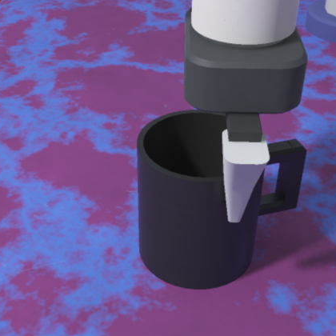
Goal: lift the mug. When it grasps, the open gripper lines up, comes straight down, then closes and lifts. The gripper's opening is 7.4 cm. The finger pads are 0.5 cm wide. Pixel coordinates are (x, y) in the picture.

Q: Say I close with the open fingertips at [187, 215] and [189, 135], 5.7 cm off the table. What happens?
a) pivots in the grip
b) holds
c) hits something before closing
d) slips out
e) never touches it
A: b
